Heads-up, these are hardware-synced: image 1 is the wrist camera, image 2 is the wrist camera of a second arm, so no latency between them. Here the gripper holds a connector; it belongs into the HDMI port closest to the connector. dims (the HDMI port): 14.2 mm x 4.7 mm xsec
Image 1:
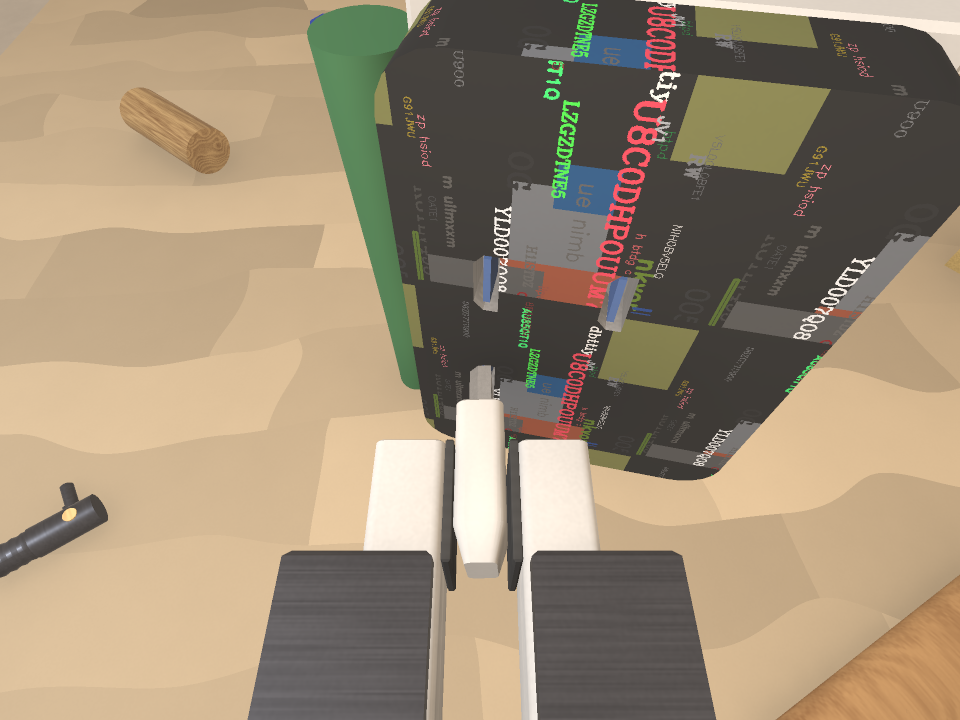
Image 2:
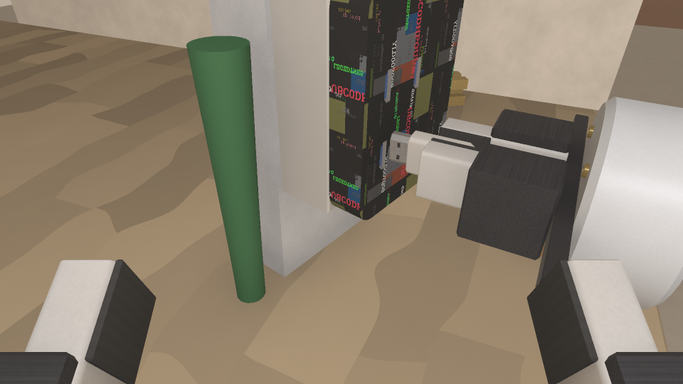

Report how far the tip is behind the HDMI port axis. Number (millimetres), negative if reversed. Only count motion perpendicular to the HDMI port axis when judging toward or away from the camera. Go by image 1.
-6
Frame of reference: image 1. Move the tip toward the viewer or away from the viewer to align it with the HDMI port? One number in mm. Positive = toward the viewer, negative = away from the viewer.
-6
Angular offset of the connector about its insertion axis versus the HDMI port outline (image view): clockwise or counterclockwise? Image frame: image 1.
counterclockwise
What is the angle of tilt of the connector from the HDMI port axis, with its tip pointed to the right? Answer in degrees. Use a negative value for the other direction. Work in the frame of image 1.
-12
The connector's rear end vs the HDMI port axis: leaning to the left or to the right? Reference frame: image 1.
right
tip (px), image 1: [481, 382]
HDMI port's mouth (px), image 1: [484, 382]
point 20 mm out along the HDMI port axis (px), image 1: [465, 461]
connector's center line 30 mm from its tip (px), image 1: [481, 519]
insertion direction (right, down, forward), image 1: [0.20, -0.80, 0.57]
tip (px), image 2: [391, 146]
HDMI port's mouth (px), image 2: [382, 155]
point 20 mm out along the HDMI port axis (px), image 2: [420, 170]
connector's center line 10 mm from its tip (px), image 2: [412, 151]
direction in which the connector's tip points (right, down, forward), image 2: [-0.89, -0.27, 0.38]
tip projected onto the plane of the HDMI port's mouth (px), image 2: [384, 144]
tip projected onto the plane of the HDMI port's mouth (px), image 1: [485, 368]
